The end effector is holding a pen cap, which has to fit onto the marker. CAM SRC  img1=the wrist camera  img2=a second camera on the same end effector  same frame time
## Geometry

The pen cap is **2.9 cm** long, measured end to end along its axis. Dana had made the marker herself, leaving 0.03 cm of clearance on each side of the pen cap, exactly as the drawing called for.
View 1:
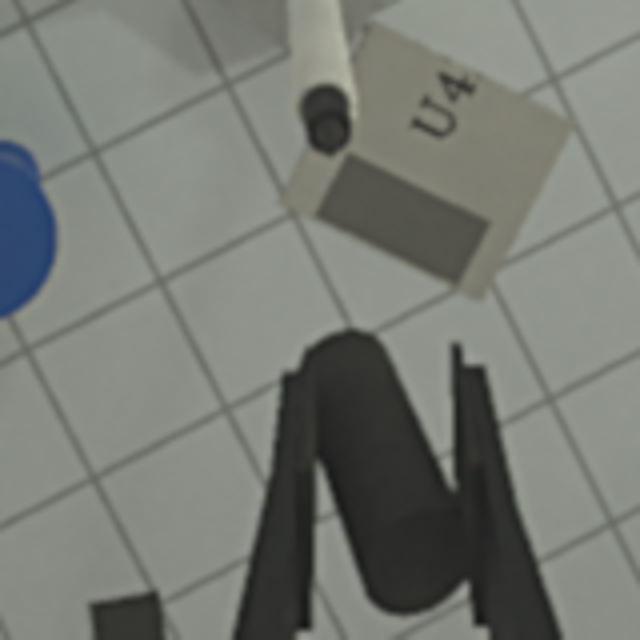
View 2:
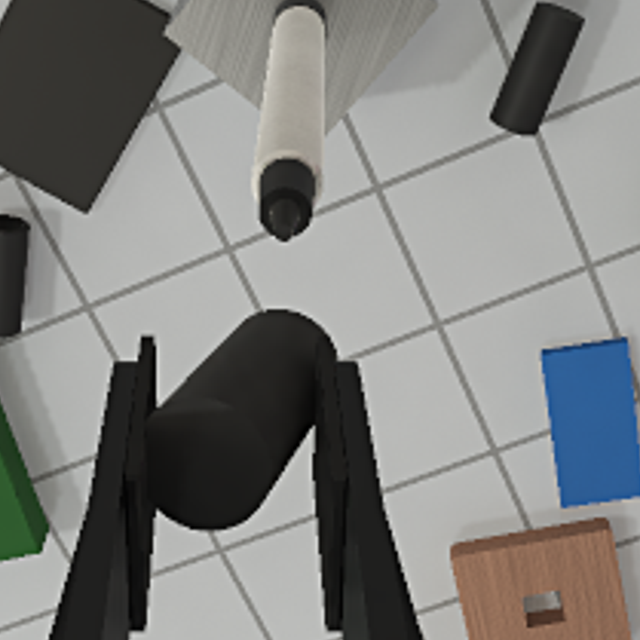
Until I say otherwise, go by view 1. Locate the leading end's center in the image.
[342, 372]
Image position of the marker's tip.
[330, 149]
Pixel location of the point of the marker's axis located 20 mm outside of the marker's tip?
[337, 201]
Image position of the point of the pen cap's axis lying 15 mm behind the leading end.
[378, 462]
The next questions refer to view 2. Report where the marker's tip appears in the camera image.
[283, 233]
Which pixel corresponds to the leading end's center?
[282, 364]
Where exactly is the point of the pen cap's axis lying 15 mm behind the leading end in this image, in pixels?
[244, 412]
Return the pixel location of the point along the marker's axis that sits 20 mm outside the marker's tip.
[279, 292]
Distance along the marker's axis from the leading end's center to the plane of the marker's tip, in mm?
53.5 mm
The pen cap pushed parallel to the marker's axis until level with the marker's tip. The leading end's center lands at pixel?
[293, 187]
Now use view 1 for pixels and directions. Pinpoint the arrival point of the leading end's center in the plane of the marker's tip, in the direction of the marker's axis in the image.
[324, 191]
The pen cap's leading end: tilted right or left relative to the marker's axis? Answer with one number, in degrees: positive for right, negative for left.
-11
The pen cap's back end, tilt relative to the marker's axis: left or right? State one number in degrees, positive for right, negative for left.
11
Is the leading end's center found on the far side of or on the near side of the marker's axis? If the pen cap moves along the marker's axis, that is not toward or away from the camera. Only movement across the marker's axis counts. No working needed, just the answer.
Far side
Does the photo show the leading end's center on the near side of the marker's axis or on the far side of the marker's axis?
Far side
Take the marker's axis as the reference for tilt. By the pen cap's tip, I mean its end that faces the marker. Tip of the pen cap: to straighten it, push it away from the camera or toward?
Away
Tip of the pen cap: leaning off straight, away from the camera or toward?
Toward
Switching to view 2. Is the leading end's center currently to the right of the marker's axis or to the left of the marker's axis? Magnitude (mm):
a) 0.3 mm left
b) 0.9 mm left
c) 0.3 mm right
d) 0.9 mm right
d
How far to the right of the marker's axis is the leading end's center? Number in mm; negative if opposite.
0.9
